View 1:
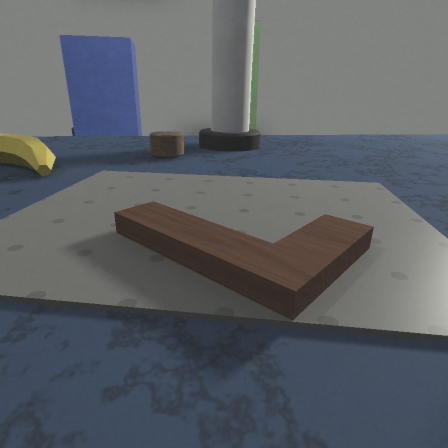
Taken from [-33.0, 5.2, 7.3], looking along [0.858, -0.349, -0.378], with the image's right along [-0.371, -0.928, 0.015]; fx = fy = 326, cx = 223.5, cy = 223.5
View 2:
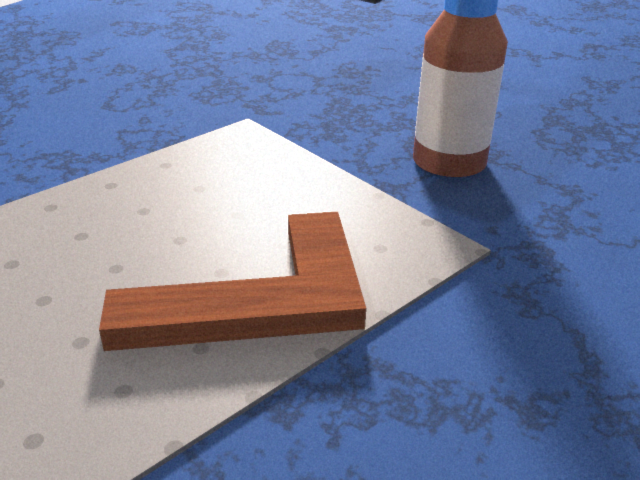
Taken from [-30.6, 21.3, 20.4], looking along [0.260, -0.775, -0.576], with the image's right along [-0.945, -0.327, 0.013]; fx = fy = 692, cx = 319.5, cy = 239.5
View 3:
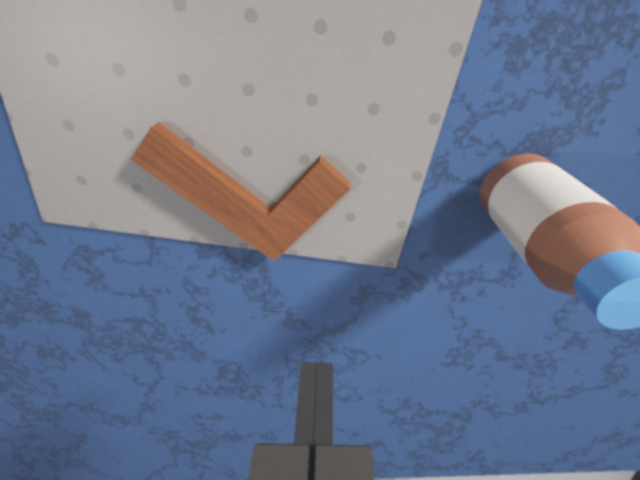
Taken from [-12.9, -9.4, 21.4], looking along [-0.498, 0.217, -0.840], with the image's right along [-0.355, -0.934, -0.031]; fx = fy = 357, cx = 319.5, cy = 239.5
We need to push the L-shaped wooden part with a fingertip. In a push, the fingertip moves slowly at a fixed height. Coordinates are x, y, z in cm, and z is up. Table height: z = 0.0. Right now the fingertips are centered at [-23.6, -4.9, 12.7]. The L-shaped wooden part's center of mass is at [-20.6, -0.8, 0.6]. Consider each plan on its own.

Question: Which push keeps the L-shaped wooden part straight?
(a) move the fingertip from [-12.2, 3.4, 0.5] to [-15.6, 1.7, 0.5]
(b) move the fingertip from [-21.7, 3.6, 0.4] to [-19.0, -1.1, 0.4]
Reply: (a)
